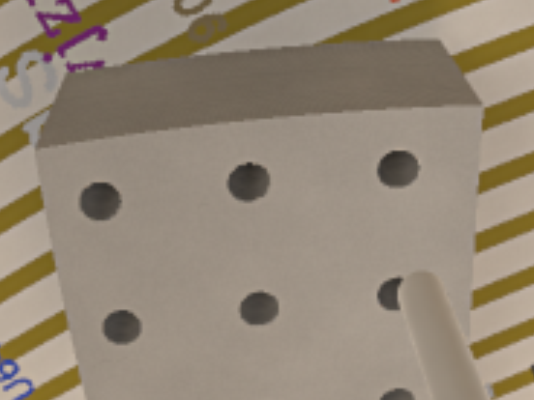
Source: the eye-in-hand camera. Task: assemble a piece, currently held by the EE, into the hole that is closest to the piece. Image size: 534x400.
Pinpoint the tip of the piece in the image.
(419, 289)

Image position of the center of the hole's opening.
(398, 169)

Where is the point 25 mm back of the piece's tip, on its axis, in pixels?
(449, 370)

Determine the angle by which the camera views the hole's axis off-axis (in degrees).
25°

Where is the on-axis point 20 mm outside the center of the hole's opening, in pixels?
(414, 209)

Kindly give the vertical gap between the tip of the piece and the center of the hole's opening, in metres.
0.0491 m

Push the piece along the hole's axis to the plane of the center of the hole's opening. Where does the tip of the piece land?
(379, 175)

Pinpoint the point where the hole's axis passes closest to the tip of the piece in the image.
(442, 282)
